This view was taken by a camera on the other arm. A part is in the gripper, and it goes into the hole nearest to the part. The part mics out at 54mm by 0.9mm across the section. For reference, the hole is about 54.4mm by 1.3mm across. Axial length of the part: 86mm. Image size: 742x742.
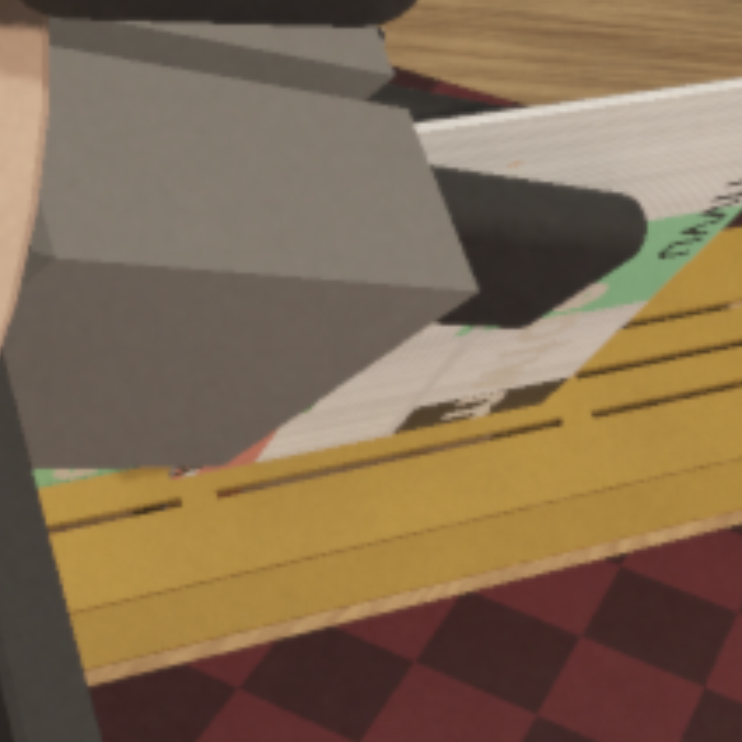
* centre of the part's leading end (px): (362, 437)
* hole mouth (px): (396, 456)
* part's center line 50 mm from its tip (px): (503, 269)
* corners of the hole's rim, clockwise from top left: (222, 488), (554, 418), (558, 426), (225, 497)
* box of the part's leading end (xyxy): [178, 400, 533, 478]
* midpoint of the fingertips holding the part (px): (562, 228)
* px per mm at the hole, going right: 6.8
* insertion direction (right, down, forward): [-0.28, 0.49, 0.83]
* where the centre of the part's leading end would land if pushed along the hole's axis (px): (334, 469)
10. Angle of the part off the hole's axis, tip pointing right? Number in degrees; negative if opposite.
2
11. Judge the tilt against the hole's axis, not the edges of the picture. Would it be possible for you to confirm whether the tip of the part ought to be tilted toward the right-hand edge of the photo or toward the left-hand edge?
It ought to be tilted toward the left-hand edge.
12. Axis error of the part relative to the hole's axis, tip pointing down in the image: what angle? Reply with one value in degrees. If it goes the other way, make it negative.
-1
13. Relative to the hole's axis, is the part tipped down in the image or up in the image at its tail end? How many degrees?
down, 1°
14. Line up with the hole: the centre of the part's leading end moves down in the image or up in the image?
up
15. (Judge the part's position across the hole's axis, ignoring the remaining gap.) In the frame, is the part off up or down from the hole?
down
